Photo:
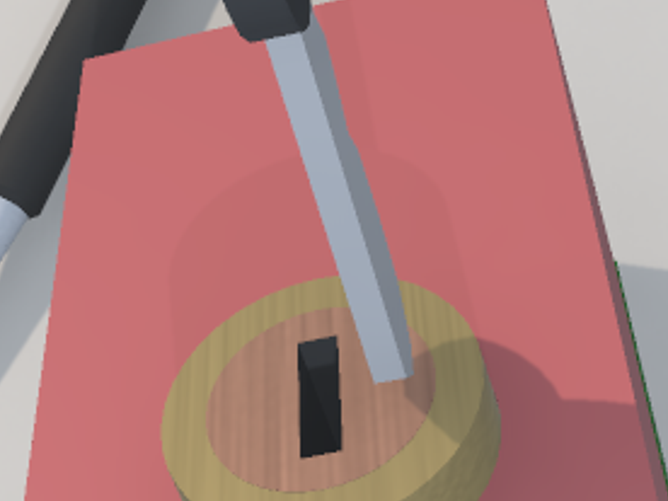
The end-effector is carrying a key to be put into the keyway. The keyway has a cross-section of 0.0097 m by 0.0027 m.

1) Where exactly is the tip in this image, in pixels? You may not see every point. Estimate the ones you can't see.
[396, 361]

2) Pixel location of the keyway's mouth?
[319, 395]

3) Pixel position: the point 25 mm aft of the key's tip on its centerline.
[298, 43]

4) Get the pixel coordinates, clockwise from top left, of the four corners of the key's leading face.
[380, 348], [410, 343], [413, 374], [382, 380]

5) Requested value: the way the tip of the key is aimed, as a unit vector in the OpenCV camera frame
[0.26, 0.83, 0.49]

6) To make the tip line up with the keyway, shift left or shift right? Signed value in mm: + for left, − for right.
5.2

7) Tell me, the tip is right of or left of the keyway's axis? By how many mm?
Right, 5.2 mm

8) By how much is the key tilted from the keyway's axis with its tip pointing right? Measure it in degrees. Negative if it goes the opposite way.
-2

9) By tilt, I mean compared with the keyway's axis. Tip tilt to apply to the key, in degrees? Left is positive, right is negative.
-2°
